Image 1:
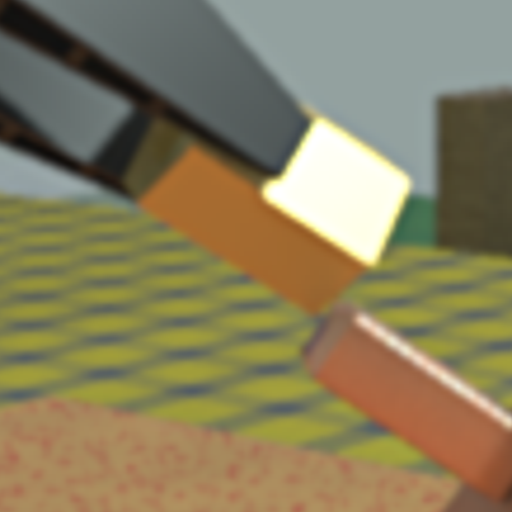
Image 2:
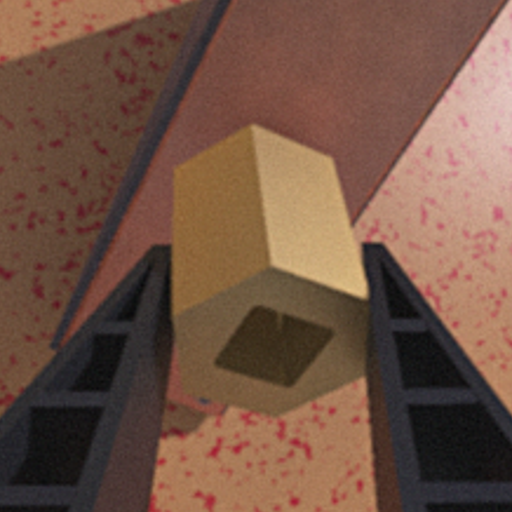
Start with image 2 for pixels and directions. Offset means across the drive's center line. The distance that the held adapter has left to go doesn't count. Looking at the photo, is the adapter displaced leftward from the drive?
Yes

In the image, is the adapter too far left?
Yes

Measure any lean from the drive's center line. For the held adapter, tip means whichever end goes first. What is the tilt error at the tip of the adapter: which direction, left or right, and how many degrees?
Left, 8°

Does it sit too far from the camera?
No.

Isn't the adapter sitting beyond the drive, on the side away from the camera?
No

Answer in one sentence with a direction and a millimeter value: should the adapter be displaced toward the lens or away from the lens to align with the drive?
It should be displaced 12.9 mm away from the lens.

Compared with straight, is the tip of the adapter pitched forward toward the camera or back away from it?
The tip is pitched forward toward the camera.
